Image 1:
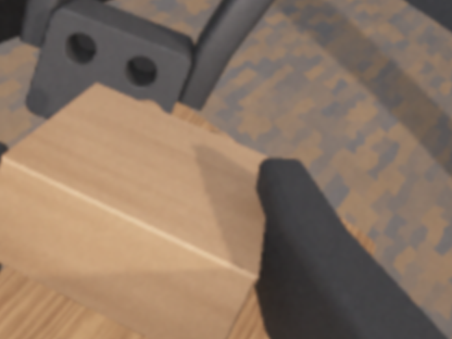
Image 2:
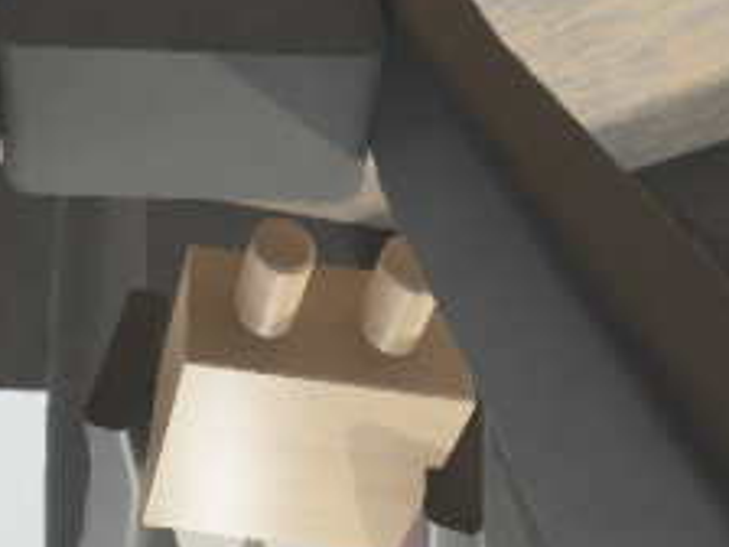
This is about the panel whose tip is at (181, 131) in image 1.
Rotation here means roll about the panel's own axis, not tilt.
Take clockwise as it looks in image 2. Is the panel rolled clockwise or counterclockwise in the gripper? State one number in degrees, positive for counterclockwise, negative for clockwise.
15.8
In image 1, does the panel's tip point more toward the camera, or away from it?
Away
